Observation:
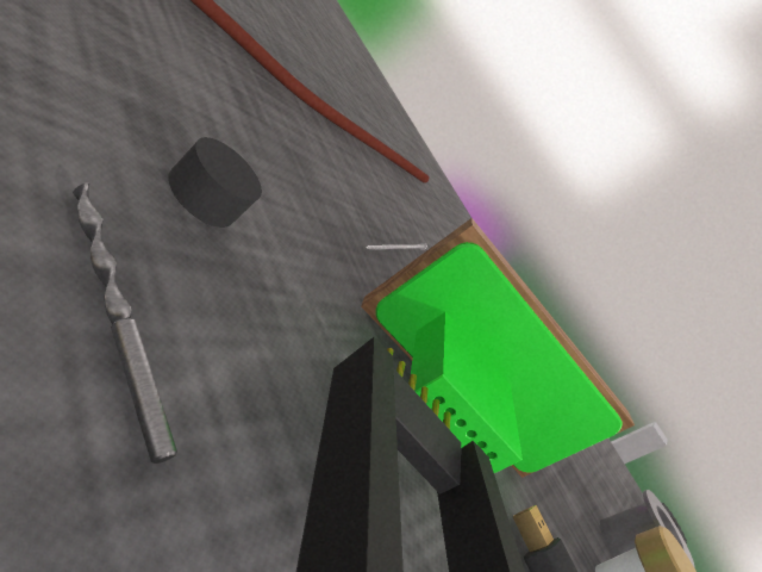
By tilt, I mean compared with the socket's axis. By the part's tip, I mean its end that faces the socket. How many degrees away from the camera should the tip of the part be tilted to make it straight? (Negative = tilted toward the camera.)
-2.5°

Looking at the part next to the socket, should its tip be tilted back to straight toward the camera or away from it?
Its tip should be tilted back toward the camera.

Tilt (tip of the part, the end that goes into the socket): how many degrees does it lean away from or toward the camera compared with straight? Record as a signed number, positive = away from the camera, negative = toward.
2.5°

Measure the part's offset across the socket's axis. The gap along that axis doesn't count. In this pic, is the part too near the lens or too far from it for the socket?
Too near

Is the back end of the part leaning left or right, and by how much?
Left, 2.1°

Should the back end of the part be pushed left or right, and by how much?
Right, 2.1°

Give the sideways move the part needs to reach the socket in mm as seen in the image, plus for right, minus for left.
+13.8 mm
